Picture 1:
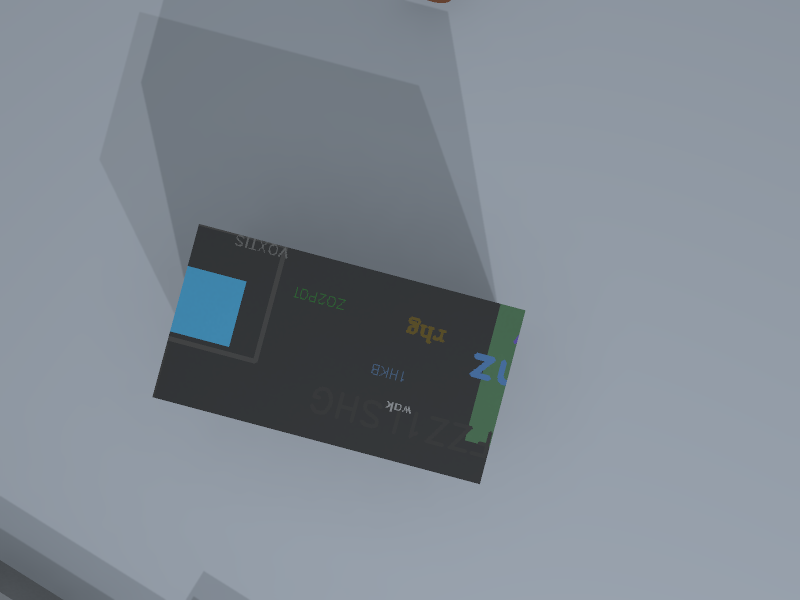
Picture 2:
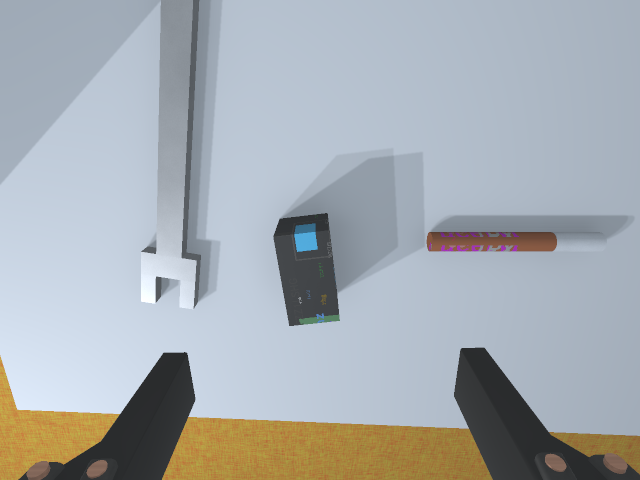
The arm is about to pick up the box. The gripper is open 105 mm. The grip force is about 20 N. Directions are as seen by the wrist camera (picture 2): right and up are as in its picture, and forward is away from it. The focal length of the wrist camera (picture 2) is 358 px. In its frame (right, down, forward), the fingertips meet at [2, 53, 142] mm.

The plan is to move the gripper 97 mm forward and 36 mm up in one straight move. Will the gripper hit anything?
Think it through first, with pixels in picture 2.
Path of the gripper's tip: [324, 375] to [322, 265]
Height above the table: 170 mm to 67 mm
Nothing is in the way.
Answer: No.

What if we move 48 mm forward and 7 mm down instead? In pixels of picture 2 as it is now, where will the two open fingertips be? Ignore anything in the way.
[224, 355] and [422, 352]

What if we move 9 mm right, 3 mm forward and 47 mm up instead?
[215, 259] and [476, 254]
